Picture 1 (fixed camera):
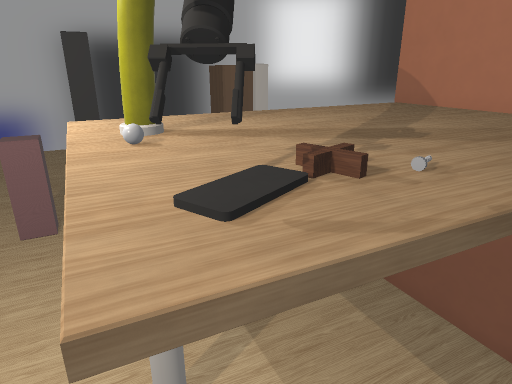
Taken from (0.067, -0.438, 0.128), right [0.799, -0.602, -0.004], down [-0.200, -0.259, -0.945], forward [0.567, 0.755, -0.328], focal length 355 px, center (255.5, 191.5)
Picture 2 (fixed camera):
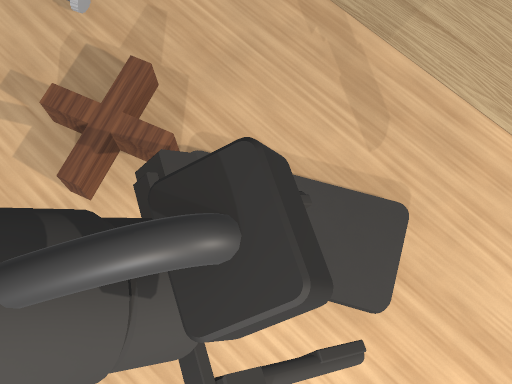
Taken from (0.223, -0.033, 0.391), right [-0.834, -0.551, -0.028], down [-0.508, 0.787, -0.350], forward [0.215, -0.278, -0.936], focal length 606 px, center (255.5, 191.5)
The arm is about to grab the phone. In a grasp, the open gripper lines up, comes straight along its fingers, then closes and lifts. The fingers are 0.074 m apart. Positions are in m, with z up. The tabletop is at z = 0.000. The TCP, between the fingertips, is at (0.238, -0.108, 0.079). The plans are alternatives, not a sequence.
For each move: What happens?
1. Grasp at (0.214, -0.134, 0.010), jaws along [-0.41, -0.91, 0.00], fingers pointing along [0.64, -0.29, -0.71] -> It slips out of the fingers as they lift.
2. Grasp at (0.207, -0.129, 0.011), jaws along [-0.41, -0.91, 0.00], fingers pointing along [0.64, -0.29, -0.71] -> It slips out of the fingers as they lift.
